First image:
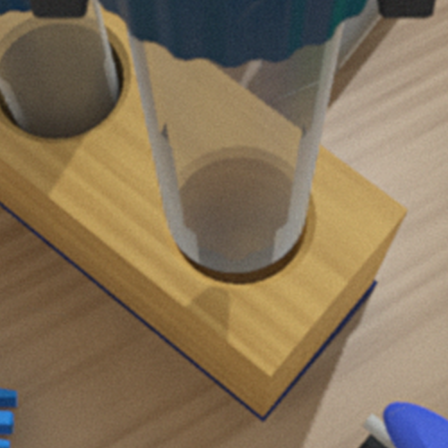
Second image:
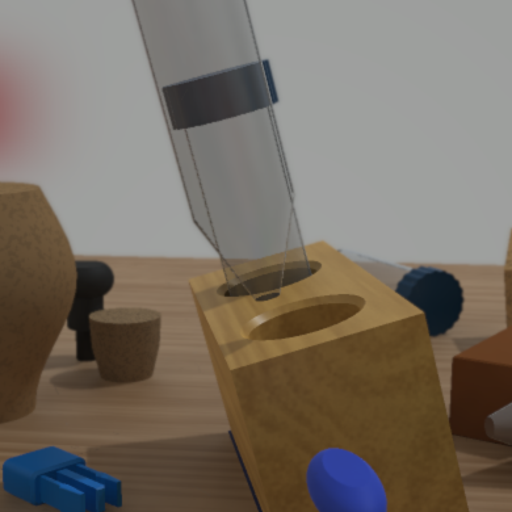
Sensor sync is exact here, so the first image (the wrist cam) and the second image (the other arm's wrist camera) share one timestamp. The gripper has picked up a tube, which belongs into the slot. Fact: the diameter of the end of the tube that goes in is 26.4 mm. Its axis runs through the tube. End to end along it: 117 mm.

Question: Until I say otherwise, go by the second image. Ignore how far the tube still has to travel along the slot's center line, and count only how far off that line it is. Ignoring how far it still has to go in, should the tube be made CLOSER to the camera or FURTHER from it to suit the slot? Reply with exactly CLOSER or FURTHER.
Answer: FURTHER
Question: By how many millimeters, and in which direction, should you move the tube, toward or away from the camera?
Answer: 7 mm away from the camera
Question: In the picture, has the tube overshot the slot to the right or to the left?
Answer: It has overshot to the left.
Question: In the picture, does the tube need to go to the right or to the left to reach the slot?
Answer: It needs to go to the right.
